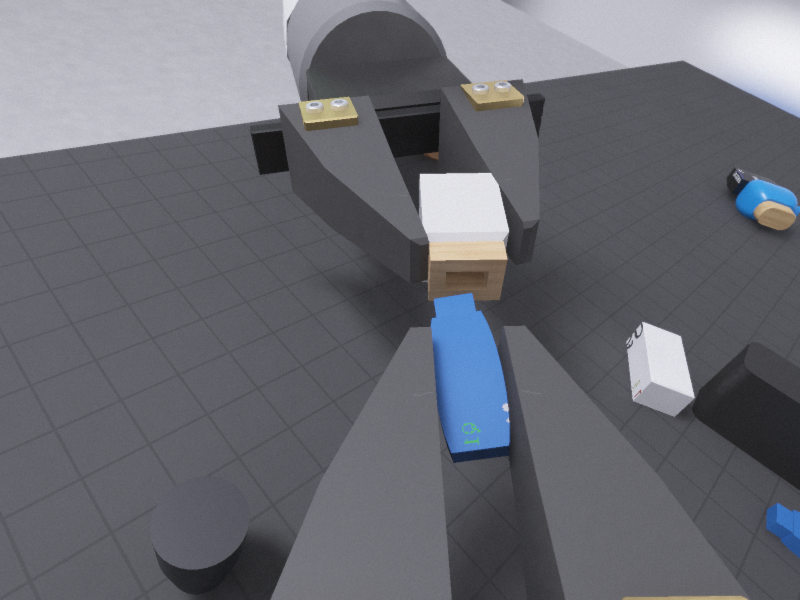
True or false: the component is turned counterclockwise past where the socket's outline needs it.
True
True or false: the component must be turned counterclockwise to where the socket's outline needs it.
False
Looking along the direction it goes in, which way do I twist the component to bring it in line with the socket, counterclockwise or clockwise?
Twist it 8° clockwise.
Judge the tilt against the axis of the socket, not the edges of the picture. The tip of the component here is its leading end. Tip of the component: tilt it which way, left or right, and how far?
3° to the right
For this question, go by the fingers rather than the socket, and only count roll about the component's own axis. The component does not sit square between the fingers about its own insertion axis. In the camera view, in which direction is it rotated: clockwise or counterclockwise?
Counterclockwise
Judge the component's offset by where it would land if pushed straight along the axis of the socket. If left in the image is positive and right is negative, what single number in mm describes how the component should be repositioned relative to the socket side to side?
-3.8 mm
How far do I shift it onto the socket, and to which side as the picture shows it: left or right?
3.8 mm to the right
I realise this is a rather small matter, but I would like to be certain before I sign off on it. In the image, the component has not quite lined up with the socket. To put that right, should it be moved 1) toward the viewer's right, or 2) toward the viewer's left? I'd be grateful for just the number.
1
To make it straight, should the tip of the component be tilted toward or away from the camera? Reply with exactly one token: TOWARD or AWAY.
AWAY
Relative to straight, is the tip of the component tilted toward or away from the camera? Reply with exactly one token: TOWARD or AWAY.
TOWARD
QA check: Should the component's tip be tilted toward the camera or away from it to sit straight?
The tip should be tilted 6° away from the camera.
